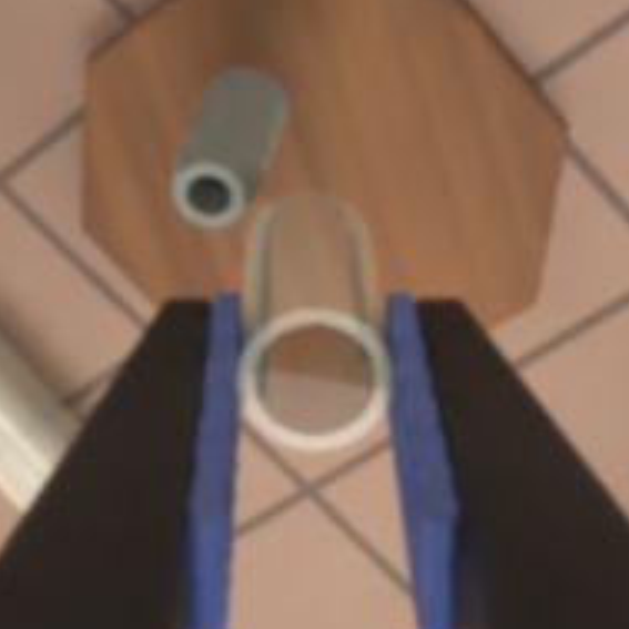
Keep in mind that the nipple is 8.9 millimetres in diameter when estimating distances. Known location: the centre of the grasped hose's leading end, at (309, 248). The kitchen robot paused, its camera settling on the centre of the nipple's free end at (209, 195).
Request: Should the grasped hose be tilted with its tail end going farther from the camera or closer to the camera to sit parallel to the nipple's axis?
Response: farther

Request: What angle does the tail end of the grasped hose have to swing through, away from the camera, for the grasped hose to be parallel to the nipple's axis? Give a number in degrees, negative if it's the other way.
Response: +14

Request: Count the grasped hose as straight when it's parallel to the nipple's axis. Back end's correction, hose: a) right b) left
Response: b
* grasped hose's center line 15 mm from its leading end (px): (312, 314)
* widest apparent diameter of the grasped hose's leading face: 125 px
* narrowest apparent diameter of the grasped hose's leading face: 116 px
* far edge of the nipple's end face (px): (199, 224)
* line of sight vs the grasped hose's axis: 21°
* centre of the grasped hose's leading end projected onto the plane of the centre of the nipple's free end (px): (312, 236)
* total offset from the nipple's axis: 10 mm
